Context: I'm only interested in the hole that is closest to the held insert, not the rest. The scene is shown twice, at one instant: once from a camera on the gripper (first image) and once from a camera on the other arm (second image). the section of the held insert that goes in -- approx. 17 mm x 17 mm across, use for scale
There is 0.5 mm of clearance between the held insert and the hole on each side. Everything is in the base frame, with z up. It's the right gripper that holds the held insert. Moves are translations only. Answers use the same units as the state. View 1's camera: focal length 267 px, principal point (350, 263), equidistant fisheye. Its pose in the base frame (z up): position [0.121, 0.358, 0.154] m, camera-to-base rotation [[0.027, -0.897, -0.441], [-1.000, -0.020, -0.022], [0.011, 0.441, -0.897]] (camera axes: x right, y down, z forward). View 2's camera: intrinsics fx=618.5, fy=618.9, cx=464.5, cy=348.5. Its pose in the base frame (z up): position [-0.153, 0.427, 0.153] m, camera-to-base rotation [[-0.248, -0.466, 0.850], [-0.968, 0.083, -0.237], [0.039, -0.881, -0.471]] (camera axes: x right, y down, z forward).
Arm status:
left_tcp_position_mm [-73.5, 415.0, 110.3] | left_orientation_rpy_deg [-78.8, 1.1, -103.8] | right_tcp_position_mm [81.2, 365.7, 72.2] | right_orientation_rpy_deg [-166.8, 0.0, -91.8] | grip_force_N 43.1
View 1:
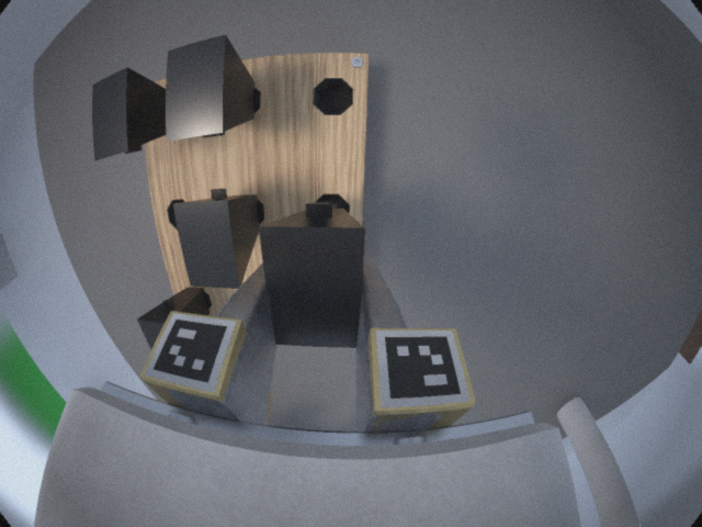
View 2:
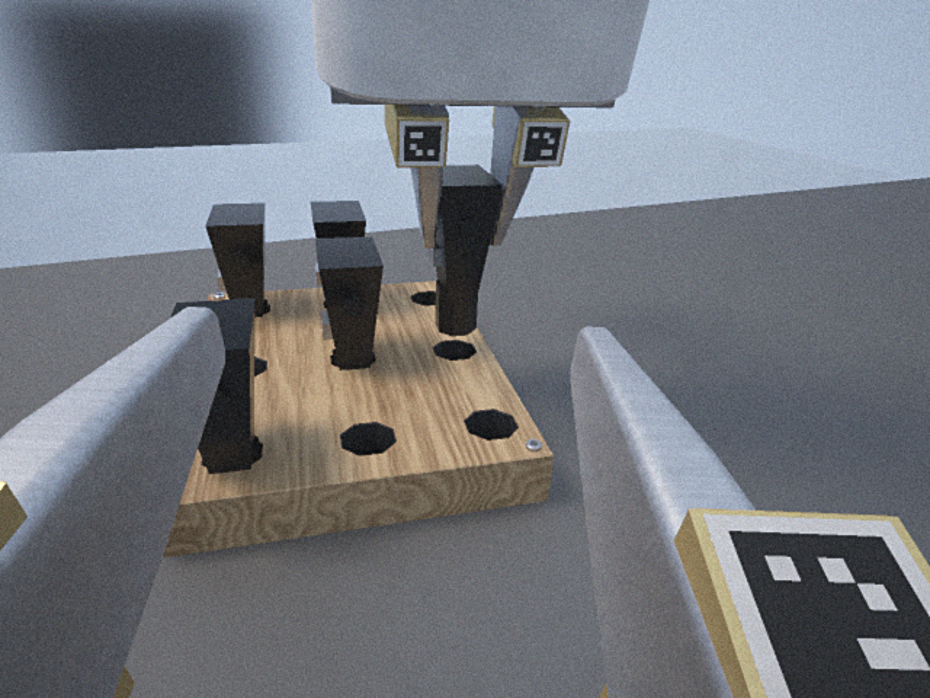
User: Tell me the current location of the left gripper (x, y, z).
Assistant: [-73.5, 415.0, 110.3]
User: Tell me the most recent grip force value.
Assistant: 43.1 N
